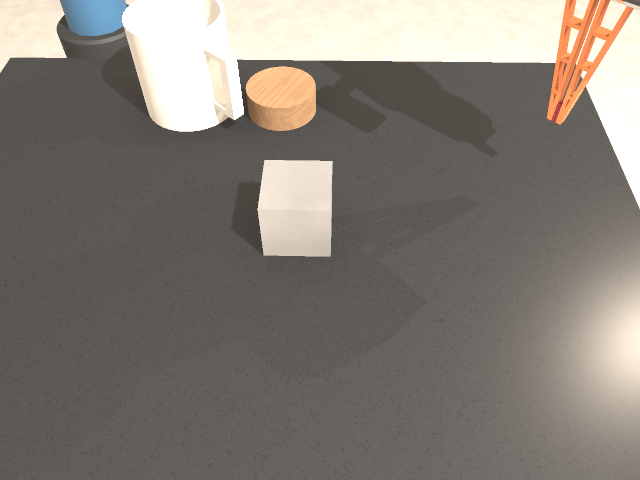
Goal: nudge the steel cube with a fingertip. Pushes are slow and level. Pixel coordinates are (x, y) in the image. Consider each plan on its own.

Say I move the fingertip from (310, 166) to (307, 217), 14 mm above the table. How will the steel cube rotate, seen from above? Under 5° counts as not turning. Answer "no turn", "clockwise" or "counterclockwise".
clockwise

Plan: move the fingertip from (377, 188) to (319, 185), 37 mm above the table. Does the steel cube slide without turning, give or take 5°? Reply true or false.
false

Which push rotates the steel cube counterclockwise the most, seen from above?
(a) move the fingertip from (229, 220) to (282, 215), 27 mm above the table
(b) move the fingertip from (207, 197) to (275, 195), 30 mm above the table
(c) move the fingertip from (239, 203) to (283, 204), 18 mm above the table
(a)

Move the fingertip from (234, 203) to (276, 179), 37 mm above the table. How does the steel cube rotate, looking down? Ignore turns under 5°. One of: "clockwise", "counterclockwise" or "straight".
clockwise

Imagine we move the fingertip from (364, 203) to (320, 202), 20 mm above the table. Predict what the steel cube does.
It slides, and turns counterclockwise by about 20° (seen from above).

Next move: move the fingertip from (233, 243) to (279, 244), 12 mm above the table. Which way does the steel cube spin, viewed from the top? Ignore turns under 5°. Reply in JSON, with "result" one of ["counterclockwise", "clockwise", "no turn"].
{"result": "counterclockwise"}

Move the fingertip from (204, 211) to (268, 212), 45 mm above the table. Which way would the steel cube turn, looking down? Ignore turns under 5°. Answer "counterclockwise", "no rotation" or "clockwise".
counterclockwise

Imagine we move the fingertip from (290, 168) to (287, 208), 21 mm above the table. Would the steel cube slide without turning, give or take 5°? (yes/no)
no
